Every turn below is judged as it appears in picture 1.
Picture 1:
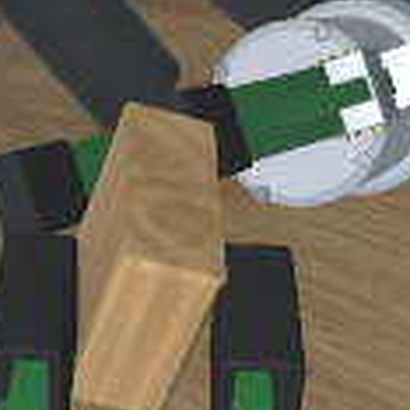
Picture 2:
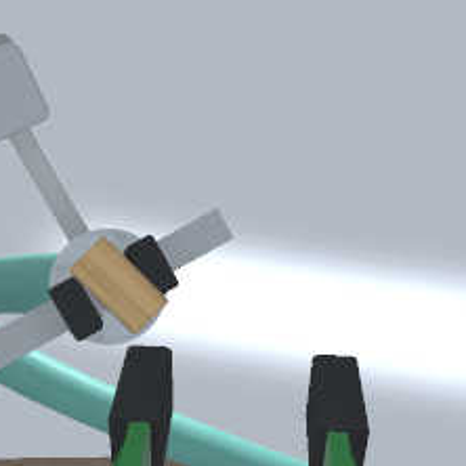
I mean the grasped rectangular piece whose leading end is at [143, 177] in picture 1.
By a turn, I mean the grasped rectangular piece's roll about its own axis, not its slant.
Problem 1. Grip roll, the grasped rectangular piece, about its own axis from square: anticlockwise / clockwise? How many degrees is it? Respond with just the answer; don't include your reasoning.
16° clockwise
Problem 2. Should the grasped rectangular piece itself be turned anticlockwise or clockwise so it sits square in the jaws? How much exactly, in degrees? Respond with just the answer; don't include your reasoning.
16° anticlockwise
